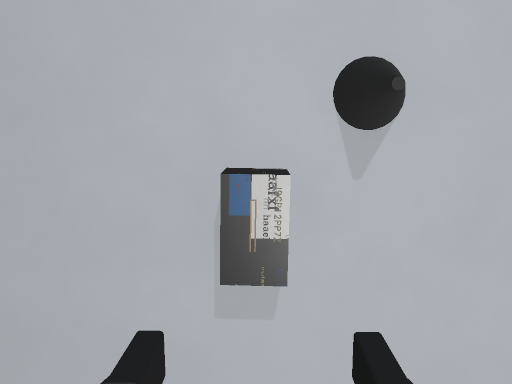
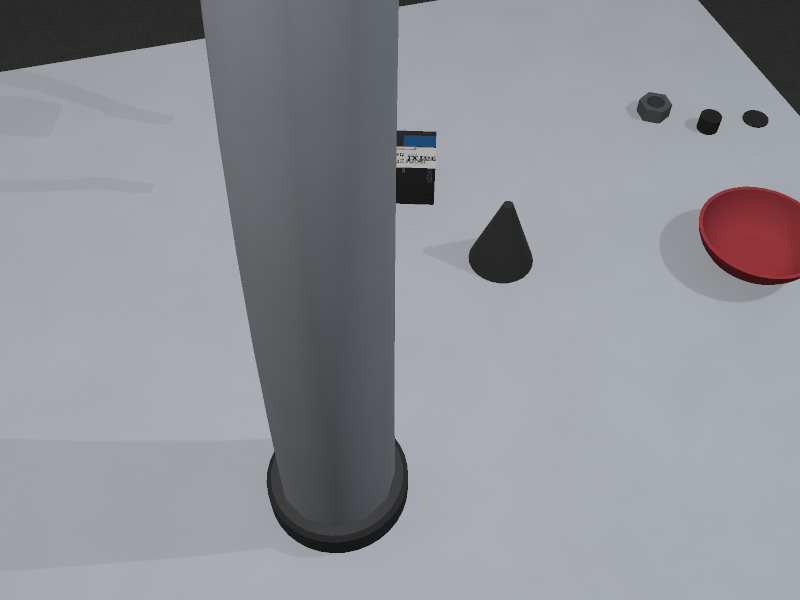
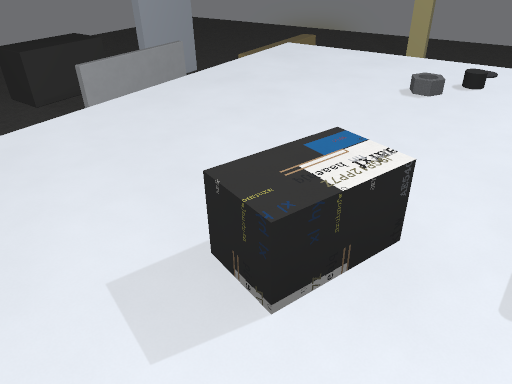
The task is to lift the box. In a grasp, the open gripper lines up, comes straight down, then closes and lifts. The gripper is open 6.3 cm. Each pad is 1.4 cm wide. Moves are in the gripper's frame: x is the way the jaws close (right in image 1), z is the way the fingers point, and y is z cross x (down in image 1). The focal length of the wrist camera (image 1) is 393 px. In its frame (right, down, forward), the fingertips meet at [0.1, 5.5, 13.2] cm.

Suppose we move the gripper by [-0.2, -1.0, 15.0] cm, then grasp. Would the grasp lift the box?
Yes

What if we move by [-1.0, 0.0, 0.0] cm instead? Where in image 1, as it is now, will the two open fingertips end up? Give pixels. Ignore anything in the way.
[136, 353] and [322, 355]

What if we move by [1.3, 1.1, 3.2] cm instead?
[216, 335] and [366, 336]
